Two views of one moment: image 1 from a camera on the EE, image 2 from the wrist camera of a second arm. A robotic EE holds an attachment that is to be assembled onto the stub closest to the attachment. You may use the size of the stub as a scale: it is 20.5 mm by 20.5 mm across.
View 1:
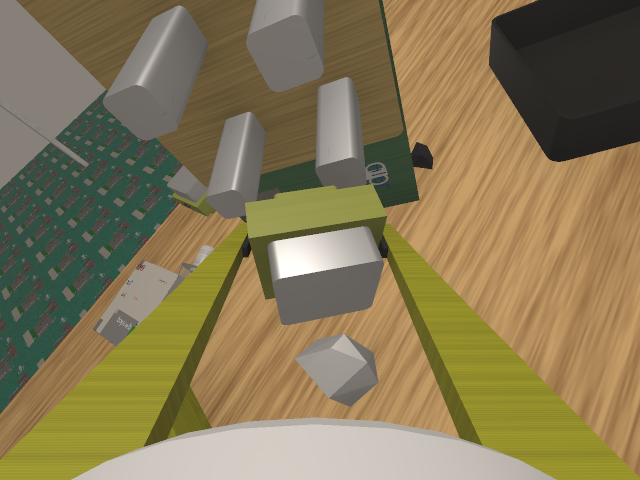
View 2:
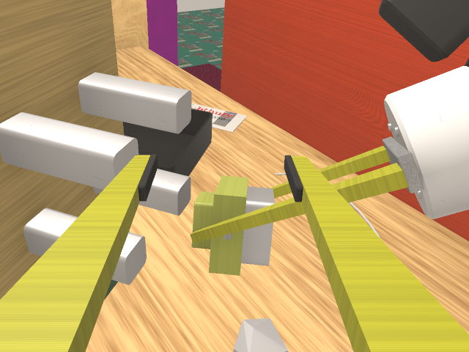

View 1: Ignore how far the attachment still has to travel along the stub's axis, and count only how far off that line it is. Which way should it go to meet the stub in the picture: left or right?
Right
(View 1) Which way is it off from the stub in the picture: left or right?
Left
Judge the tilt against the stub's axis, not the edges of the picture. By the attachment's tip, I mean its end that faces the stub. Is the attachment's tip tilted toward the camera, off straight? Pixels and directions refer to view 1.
No.
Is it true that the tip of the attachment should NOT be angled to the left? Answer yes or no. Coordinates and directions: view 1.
yes
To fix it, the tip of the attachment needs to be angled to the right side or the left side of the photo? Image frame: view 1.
It needs to be angled to the right side.
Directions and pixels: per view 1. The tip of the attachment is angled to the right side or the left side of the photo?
It is angled to the left side.
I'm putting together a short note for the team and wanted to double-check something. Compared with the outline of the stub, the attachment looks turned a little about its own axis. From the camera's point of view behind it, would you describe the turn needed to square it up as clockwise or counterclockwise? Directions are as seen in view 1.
Counterclockwise
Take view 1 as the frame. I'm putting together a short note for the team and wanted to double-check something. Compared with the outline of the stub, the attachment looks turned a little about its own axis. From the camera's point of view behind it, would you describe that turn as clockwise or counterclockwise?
Clockwise
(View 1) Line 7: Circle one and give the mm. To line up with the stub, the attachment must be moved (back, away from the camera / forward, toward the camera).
Forward, toward the camera, 6.2 mm
